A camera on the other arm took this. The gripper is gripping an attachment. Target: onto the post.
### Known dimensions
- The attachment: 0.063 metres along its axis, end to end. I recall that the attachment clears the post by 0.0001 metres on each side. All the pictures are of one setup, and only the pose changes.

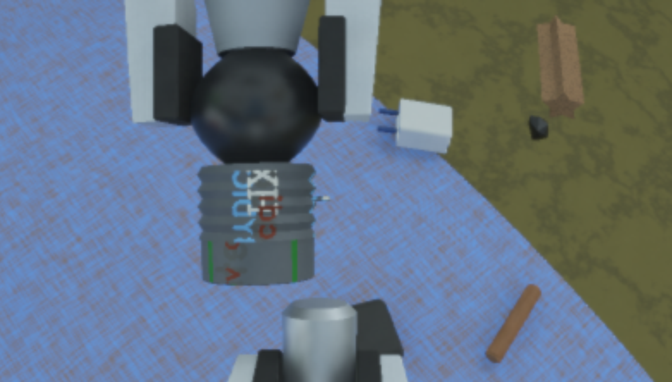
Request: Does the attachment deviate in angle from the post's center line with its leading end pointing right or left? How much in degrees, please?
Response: 0°

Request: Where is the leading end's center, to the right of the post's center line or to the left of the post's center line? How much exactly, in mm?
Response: 13.3 mm left
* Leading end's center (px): [258, 277]
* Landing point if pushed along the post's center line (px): [258, 302]

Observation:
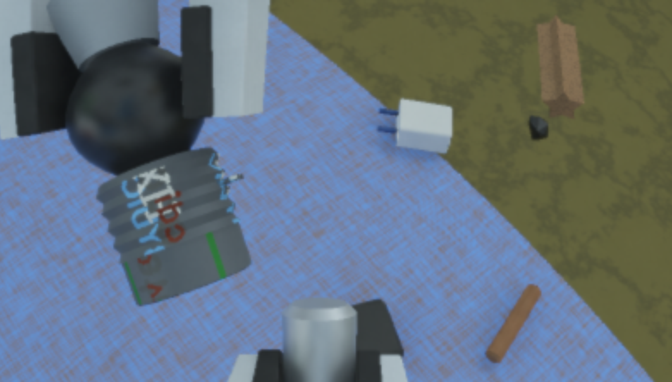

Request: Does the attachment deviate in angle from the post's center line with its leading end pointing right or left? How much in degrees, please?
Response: 17° right

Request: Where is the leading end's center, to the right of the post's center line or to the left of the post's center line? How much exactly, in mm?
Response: 26.0 mm left
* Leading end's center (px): [194, 283]
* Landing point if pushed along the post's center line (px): [195, 317]

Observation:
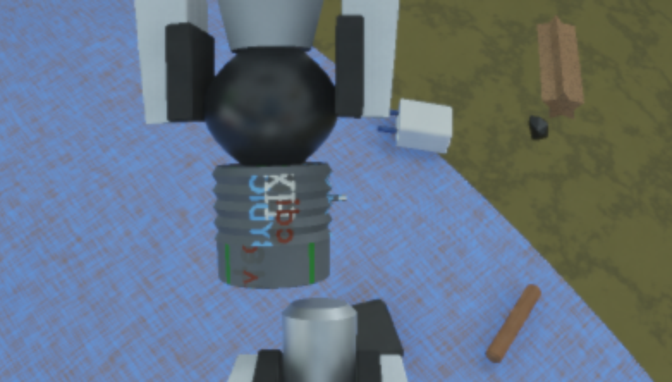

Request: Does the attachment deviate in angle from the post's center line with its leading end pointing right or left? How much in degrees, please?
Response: 0°

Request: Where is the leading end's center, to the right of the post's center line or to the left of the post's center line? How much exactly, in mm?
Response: 9.8 mm left
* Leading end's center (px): [274, 275]
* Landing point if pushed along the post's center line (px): [274, 301]

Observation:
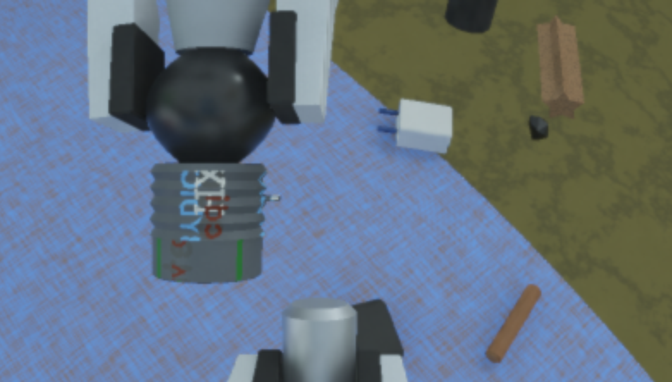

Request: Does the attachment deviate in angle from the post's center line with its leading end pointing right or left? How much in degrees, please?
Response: 3° left

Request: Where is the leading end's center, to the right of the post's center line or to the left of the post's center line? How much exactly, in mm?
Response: 24.7 mm left
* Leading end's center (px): [206, 273]
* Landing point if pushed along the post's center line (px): [208, 301]

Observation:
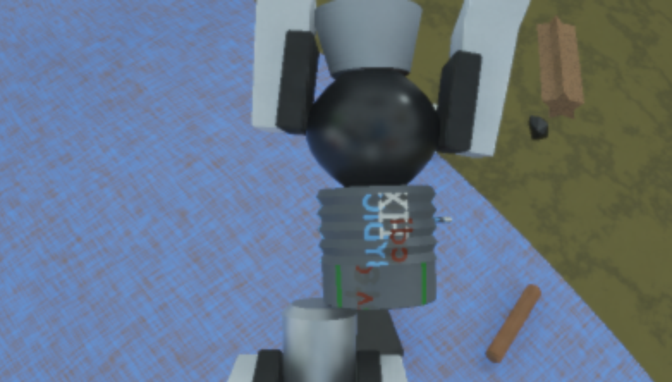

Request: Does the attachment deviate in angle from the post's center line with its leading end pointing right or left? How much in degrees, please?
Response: 3° right

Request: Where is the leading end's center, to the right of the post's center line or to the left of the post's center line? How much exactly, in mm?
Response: 13.2 mm right
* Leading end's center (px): [379, 300]
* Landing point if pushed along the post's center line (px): [379, 304]

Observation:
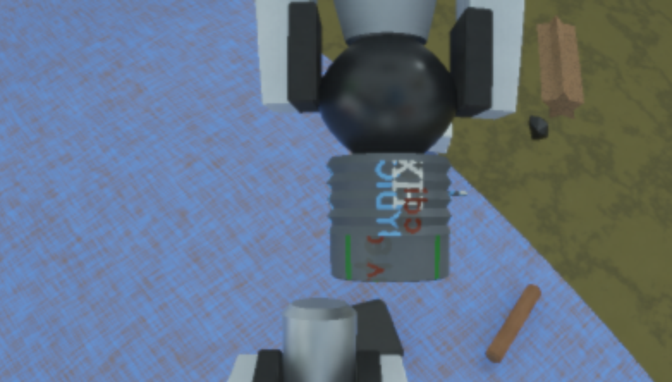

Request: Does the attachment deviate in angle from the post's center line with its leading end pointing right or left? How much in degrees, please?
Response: 2° right

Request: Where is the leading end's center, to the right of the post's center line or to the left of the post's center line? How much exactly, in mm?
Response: 14.9 mm right
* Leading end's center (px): [389, 275]
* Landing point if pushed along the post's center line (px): [388, 309]

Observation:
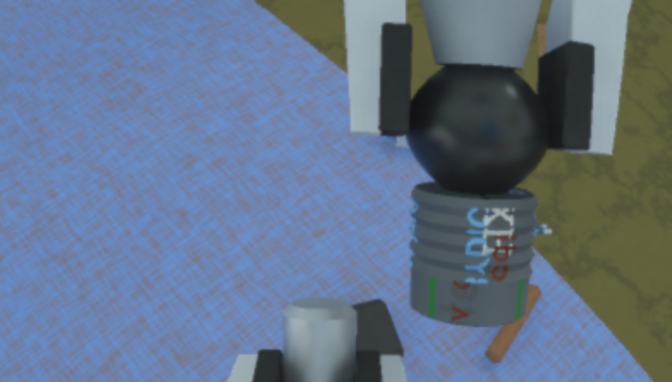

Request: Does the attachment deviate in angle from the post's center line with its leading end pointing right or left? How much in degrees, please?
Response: 0°

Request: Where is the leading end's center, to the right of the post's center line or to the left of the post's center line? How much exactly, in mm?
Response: 31.8 mm right
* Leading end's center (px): [467, 305]
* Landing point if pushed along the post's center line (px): [467, 313]

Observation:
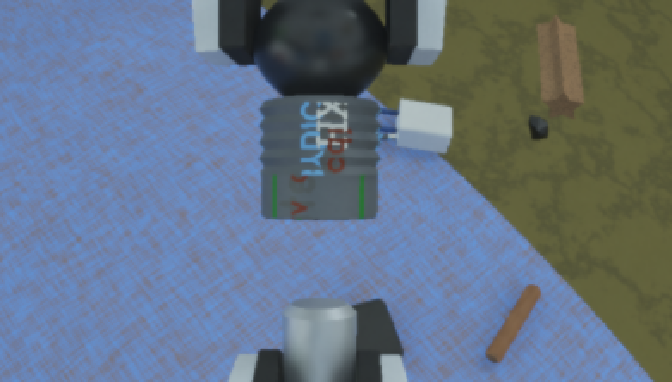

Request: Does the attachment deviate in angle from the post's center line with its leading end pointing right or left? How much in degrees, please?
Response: 0°

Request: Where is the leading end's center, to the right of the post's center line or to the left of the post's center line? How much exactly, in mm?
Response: 0.0 mm
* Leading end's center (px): [319, 216]
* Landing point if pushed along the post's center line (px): [319, 303]
